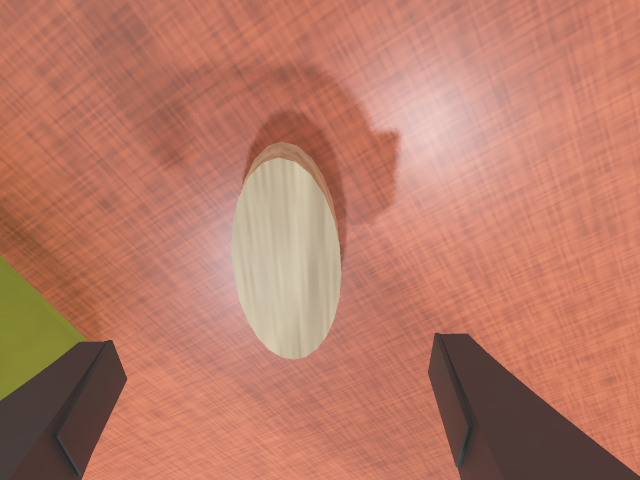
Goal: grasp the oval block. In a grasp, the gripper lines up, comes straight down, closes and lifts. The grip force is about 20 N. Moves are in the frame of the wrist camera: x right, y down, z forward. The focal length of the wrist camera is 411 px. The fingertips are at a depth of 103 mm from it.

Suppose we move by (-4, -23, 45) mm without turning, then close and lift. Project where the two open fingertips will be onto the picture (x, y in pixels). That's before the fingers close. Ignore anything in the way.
(171, 259) and (386, 254)

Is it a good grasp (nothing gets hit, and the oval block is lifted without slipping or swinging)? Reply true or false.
true
